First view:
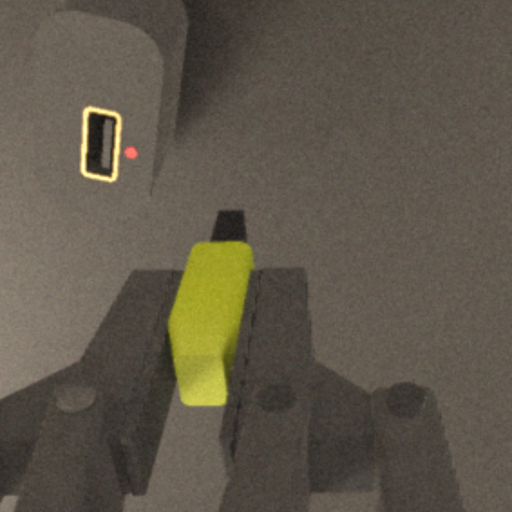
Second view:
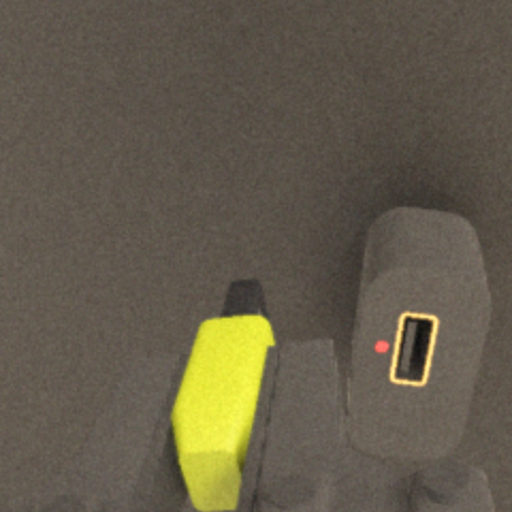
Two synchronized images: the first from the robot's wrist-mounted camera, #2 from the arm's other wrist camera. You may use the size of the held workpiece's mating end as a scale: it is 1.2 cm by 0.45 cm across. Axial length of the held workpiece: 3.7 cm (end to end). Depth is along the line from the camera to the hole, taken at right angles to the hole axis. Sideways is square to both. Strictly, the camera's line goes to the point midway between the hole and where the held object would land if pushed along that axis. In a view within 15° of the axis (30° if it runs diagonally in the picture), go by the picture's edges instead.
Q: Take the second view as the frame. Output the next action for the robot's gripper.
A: Tilt the held workpiece's tail end 2° toward the camera, pivoting on its leading end. Turn it 15° clockwise, as seen from its tail end. Move the held workpiece 25.8 mm right and 8.9 mm away from the camera. Then guide it straight in.
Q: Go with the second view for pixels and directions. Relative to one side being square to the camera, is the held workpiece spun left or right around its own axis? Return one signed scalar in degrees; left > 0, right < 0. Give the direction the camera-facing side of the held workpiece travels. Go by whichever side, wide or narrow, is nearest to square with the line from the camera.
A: +22
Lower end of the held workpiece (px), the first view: [234, 238]
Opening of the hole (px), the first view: [100, 145]
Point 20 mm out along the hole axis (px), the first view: [66, 203]
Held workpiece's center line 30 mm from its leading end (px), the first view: [209, 346]
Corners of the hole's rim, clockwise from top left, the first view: [87, 109], [117, 116], [113, 178], [84, 172]
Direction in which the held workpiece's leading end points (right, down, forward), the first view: [0.00, -0.55, 0.83]
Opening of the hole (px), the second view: [413, 349]
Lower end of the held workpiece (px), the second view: [253, 313]
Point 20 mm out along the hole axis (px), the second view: [417, 421]
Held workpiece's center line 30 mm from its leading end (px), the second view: [223, 440]
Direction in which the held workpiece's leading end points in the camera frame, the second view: [0.00, -0.55, 0.83]
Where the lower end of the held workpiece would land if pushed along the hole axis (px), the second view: [260, 286]
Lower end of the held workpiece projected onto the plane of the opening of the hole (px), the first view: [239, 213]
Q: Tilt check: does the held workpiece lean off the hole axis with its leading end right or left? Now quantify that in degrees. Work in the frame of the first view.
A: Right, 1°
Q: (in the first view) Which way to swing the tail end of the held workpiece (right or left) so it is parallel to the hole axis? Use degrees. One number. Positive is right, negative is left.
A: +1
